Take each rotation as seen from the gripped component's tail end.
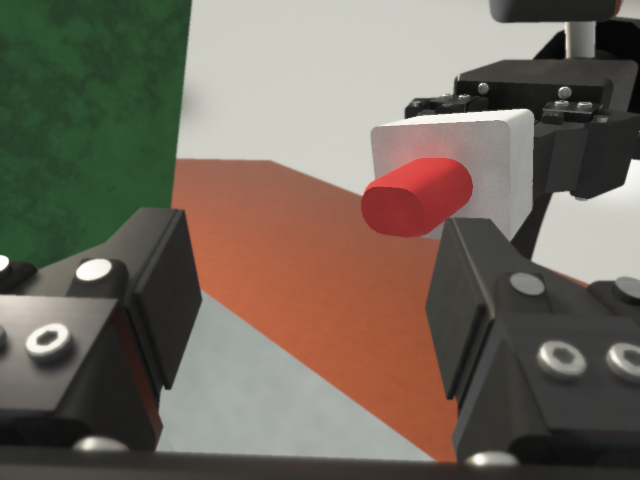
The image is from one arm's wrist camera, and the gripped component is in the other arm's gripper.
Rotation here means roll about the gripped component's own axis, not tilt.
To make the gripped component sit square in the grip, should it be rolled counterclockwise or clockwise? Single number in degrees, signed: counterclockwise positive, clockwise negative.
8
